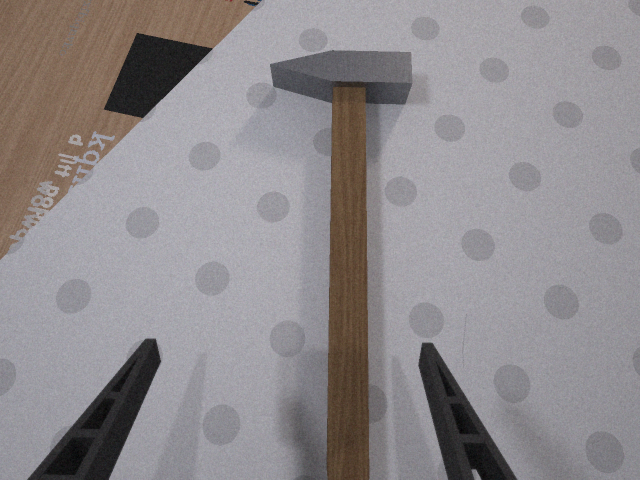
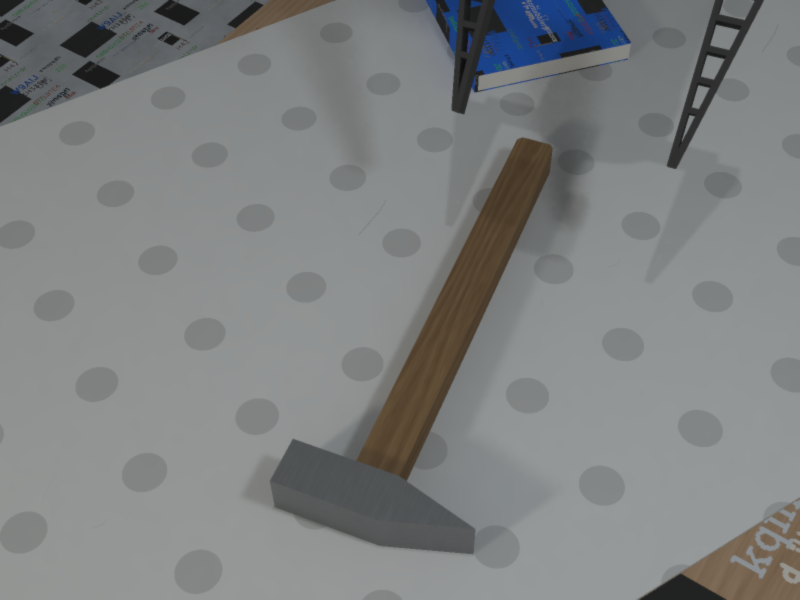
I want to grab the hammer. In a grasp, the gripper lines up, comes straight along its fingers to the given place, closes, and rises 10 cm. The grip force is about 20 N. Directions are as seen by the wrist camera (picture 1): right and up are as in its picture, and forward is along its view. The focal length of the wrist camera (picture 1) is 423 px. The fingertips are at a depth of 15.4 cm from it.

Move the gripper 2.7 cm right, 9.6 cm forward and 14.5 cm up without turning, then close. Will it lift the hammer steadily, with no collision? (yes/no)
no
